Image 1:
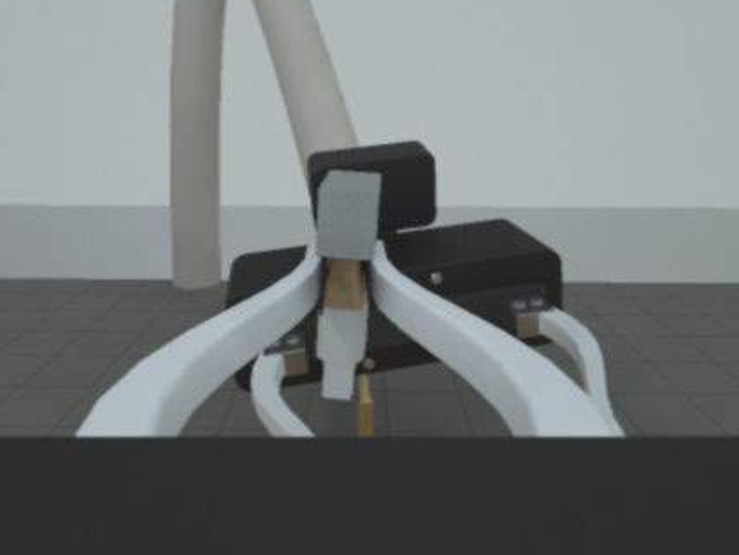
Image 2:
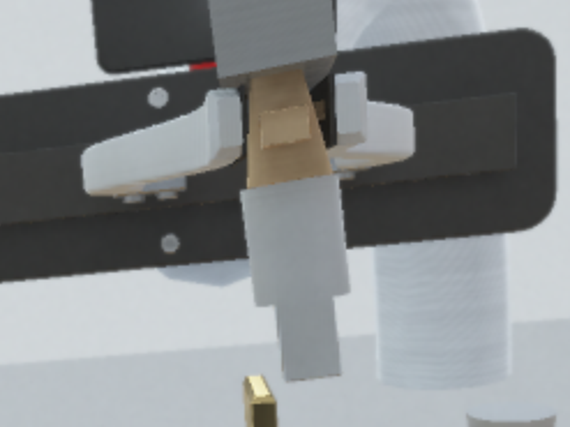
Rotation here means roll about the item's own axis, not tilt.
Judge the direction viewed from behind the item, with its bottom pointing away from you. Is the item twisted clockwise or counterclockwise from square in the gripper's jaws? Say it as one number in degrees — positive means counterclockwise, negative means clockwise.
-4.7

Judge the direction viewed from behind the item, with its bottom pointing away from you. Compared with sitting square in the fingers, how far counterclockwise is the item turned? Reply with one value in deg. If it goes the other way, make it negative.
-4.7
